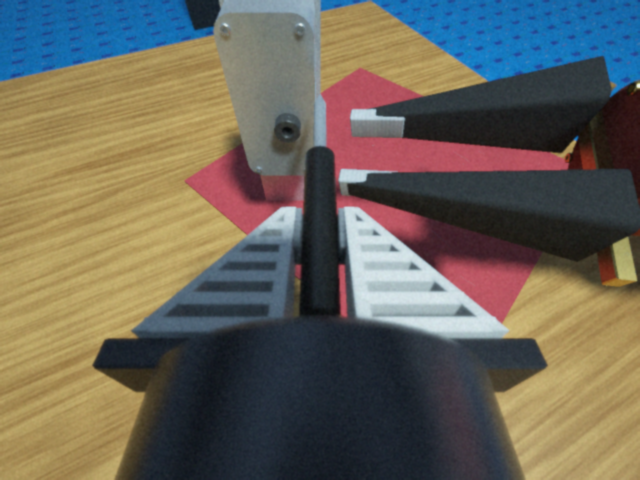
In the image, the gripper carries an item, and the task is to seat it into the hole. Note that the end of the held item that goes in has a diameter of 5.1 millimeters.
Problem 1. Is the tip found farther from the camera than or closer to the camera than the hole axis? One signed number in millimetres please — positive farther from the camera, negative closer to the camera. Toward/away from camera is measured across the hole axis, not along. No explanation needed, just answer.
-23.3
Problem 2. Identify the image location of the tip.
(319, 94)
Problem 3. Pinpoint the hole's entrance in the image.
(287, 132)
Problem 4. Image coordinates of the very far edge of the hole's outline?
(287, 136)
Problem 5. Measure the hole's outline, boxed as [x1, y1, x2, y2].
[281, 128, 292, 136]
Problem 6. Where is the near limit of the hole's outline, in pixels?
(287, 128)
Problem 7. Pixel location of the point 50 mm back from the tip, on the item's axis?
(319, 177)
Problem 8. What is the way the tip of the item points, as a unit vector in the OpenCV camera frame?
[0.00, -0.85, 0.53]
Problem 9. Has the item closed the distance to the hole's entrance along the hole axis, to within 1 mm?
no
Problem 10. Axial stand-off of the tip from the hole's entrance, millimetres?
2.5 mm
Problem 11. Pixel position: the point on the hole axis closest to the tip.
(286, 135)
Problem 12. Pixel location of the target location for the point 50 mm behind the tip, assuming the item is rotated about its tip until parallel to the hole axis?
(319, 177)
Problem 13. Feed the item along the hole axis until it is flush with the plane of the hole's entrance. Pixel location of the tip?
(319, 91)
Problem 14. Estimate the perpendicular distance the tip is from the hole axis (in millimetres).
27.5 mm
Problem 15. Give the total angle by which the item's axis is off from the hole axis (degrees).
0.0°
